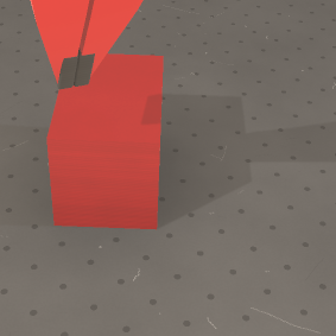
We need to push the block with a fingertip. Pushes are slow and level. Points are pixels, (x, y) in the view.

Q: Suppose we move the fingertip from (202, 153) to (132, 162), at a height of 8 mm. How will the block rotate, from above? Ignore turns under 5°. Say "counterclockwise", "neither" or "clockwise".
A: neither
